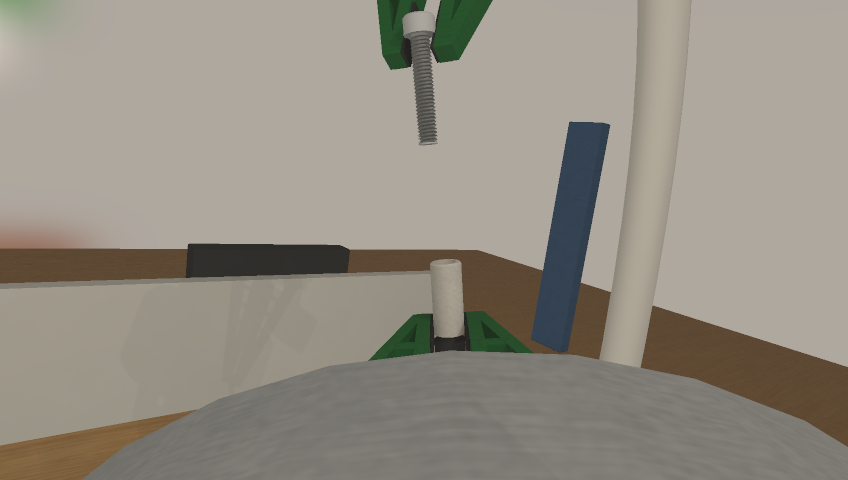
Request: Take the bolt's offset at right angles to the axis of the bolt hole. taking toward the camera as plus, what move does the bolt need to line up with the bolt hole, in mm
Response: -2.2 mm

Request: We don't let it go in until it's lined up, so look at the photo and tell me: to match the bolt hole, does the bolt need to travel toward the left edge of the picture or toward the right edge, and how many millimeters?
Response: Toward the right edge, 2.6 mm
